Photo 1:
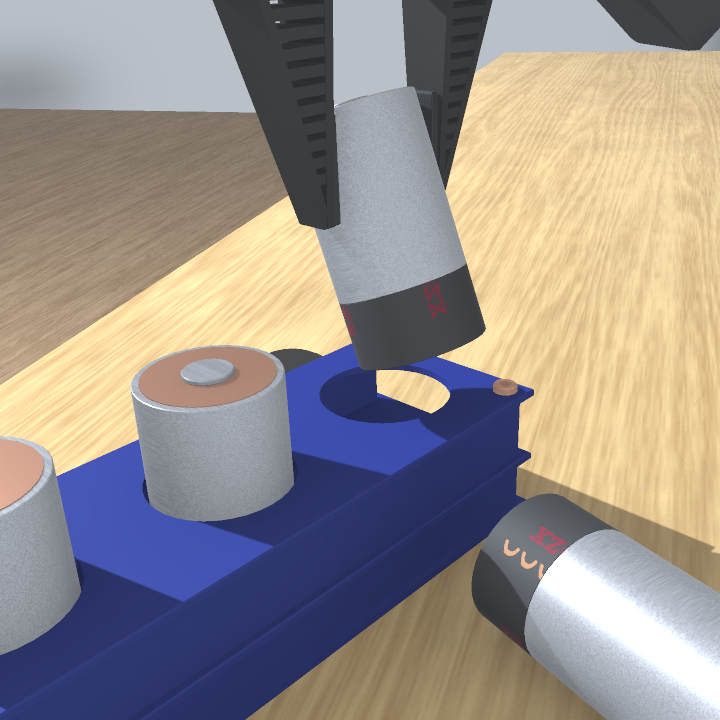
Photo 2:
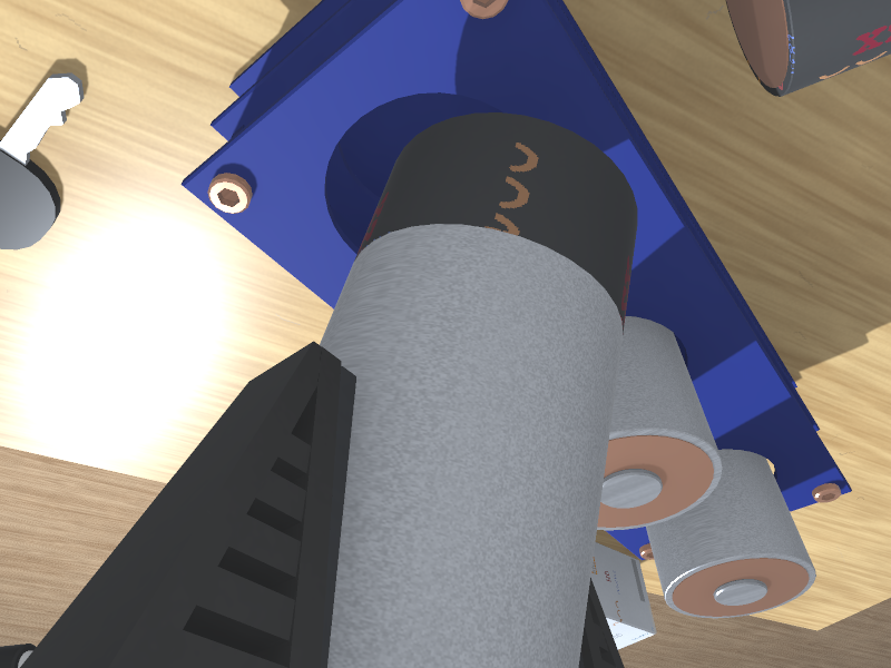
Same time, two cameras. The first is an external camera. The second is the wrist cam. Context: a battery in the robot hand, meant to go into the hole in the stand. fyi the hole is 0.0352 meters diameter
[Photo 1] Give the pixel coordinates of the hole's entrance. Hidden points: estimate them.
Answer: (384, 391)

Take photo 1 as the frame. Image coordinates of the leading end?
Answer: (422, 348)

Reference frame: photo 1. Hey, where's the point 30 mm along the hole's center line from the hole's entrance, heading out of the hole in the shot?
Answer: (381, 285)

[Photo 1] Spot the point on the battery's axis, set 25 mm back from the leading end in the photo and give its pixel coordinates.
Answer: (393, 252)

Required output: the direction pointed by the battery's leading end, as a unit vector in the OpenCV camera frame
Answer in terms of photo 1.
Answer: [0.31, 0.93, 0.19]

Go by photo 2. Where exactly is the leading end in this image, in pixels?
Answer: (510, 211)

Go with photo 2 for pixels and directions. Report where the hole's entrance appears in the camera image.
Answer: (435, 198)

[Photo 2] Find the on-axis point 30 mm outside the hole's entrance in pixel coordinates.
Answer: (438, 330)

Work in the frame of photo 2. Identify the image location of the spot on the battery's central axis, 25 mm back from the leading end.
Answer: (466, 372)

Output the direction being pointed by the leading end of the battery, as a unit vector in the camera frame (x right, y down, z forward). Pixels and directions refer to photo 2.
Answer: [0.25, -0.82, 0.52]

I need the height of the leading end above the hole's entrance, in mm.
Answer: 16.1

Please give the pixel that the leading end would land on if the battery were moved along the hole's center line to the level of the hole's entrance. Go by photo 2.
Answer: (500, 150)

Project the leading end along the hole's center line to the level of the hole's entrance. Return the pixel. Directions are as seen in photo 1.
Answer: (423, 405)

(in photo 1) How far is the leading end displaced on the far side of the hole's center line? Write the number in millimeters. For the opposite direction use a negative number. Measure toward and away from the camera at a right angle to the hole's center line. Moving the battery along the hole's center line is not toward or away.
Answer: -8.2

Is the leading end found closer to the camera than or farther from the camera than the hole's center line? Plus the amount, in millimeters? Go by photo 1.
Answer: 8.2 mm closer

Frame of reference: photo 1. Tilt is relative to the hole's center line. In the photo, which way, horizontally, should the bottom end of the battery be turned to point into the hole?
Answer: Left

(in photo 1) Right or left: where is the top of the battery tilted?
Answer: left

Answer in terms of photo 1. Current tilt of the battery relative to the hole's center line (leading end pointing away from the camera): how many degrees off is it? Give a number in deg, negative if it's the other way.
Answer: -13

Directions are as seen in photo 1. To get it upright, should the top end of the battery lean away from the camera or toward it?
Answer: toward

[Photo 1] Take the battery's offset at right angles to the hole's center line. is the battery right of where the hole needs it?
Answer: yes

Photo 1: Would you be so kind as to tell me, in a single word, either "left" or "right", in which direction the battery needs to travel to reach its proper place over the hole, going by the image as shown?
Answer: left
